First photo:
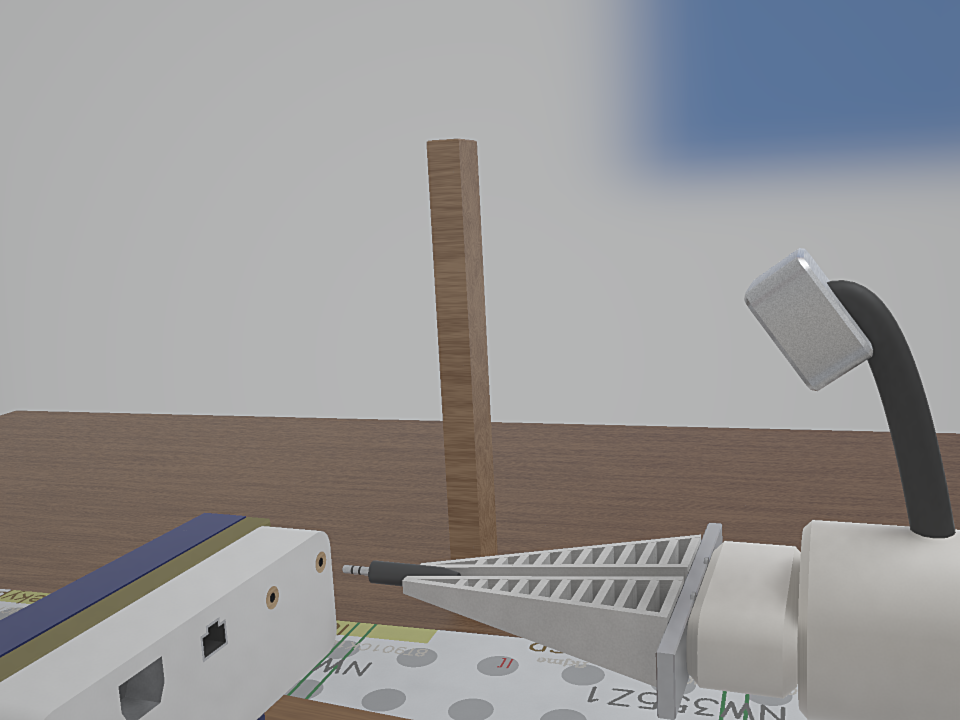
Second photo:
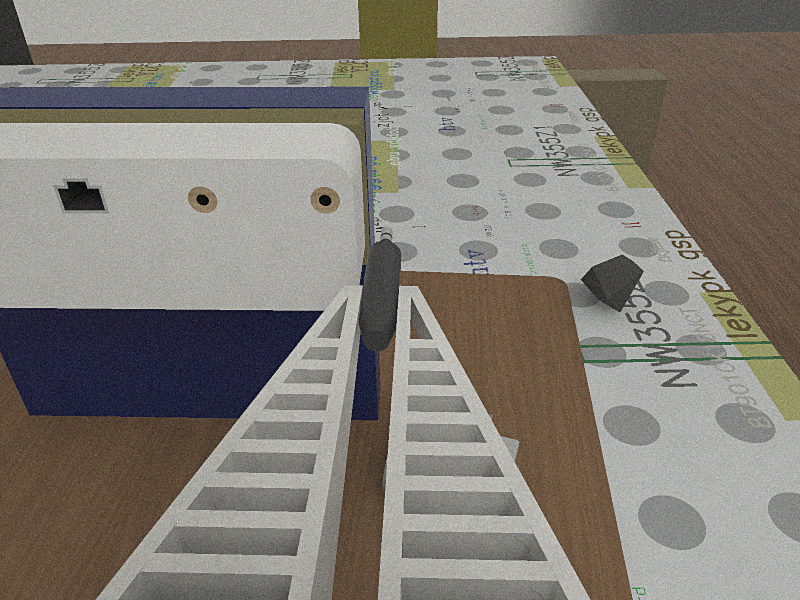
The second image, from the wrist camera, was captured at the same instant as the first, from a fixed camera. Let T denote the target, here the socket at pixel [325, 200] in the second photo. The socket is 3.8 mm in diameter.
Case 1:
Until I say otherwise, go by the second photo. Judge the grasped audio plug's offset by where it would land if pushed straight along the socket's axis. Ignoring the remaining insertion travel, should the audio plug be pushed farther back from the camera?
No.
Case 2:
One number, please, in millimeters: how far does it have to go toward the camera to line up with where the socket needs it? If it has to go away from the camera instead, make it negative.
+6 mm
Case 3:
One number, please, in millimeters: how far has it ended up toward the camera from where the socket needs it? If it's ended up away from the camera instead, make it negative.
-6 mm
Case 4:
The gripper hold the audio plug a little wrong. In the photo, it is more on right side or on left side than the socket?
Right side
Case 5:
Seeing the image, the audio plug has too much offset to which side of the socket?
The right
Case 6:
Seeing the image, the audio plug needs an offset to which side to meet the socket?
The left
